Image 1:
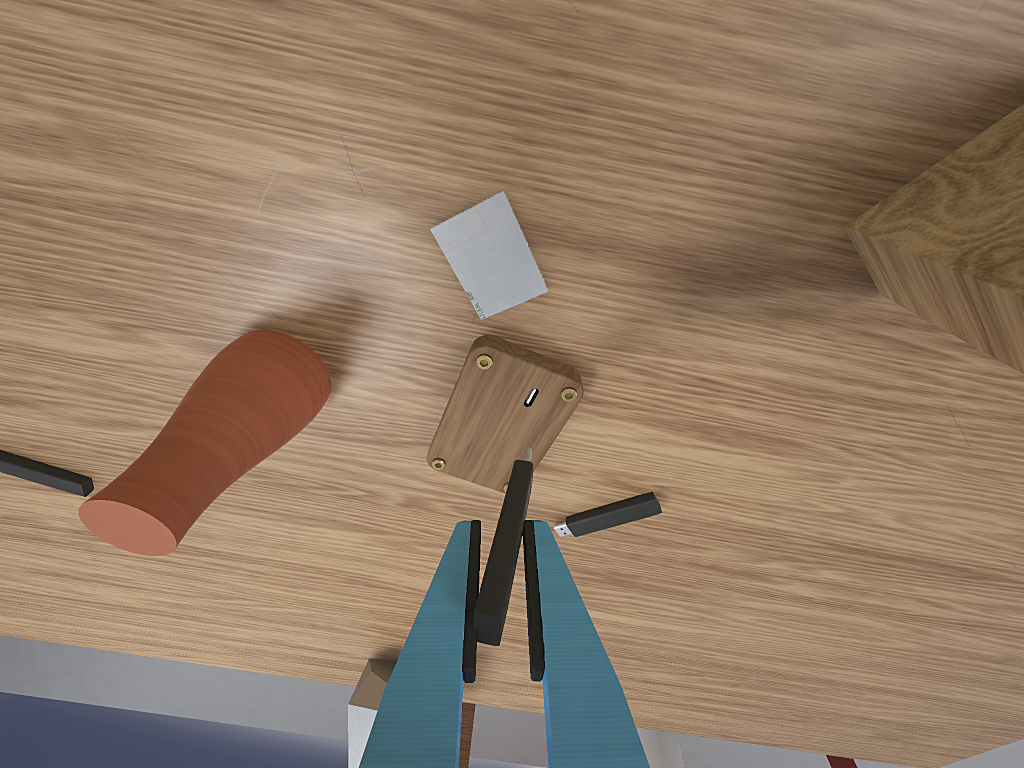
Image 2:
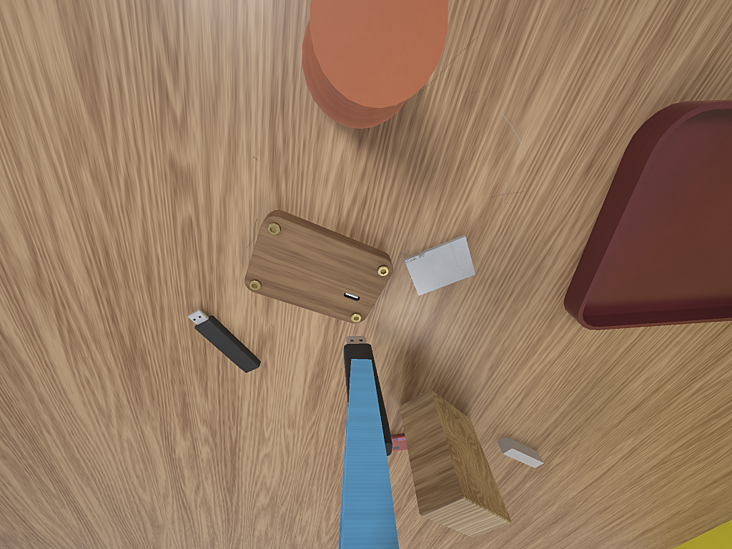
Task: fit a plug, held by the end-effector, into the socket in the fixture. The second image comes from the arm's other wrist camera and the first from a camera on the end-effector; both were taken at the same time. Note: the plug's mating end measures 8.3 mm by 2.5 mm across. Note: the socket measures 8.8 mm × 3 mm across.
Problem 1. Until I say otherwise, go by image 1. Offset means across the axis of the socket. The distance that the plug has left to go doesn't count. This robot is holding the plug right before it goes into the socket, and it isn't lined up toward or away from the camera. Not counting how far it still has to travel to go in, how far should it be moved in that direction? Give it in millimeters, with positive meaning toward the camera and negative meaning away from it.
-0.7 mm
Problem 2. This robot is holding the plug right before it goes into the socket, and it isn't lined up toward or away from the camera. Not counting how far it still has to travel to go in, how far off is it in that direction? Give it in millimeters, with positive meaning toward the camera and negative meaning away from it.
+0.7 mm
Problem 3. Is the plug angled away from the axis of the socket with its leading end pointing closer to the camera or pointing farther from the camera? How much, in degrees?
3° farther
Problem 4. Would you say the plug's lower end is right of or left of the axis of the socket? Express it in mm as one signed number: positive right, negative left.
-0.4
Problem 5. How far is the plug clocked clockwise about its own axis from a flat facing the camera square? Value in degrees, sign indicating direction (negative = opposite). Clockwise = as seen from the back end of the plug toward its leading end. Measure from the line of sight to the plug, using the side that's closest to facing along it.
-6
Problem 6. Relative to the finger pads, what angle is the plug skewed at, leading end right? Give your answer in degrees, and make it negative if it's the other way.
12
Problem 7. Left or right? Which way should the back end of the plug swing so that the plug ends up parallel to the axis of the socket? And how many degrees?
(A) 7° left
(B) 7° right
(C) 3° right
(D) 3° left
B
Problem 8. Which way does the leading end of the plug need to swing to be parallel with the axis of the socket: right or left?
Left
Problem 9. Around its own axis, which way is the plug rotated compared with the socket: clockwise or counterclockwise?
Counterclockwise
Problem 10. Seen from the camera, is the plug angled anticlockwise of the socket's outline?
Yes
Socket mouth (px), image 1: (531, 397)
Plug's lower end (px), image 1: (527, 457)
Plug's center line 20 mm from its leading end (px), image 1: (514, 510)
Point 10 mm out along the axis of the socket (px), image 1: (530, 415)
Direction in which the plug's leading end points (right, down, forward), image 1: [0.19, -0.51, 0.84]
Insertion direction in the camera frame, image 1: [0.07, -0.56, 0.82]
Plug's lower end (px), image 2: (355, 338)
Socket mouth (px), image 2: (351, 296)
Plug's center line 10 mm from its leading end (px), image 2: (357, 353)
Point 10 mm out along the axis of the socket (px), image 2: (352, 308)
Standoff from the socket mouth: 30.1 mm
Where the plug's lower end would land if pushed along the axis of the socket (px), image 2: (353, 296)
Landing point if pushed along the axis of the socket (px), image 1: (530, 396)
